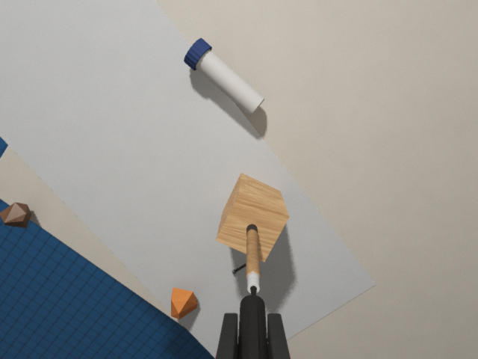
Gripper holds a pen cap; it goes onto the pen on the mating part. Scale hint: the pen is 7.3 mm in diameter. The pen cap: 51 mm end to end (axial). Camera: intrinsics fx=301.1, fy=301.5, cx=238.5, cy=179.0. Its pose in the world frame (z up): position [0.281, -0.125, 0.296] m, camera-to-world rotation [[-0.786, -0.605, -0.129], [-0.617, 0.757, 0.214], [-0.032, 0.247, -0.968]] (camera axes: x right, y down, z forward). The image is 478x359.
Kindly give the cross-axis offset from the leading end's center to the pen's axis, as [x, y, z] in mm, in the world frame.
[-1.2, 0.3, 0.0]
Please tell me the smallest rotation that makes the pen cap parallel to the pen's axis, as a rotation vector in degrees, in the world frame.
[1, 0, 0]
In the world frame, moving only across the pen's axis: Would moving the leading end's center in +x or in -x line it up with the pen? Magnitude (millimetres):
-x, 1.2 mm
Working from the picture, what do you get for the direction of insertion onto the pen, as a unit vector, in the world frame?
[0.00, 0.00, -1.00]
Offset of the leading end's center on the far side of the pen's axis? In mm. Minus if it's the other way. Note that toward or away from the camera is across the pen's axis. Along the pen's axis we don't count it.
-1.1
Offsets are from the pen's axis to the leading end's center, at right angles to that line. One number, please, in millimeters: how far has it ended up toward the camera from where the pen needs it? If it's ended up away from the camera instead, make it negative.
+1.1 mm
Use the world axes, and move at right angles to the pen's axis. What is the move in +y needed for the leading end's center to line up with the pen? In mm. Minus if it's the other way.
0.3
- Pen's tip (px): (253, 296)
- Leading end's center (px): (252, 305)
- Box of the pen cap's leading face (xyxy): [240, 294, 264, 315]
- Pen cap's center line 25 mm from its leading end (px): (252, 345)
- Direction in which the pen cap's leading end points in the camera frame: [0.04, -0.26, 0.97]
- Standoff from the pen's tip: 8.5 mm
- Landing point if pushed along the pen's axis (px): (252, 294)
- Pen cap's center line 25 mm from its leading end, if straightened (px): (253, 344)
